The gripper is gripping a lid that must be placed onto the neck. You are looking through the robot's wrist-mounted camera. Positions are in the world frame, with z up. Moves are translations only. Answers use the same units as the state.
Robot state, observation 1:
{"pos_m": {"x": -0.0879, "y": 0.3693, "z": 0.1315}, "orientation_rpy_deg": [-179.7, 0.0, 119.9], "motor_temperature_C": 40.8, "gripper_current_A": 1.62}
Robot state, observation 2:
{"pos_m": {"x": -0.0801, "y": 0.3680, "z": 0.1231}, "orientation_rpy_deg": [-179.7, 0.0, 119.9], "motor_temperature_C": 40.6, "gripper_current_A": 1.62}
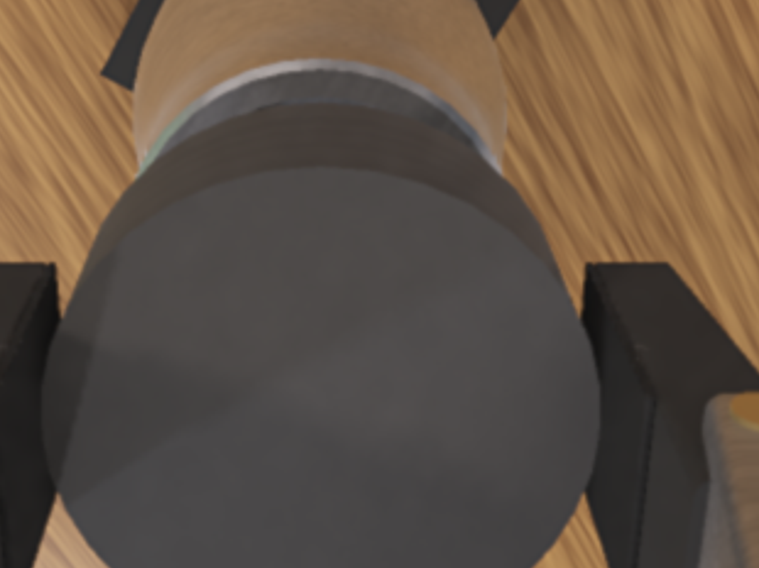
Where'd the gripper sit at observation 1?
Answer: {"x": -0.0879, "y": 0.3693, "z": 0.1315}
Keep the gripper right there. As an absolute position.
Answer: {"x": -0.0801, "y": 0.3680, "z": 0.1231}
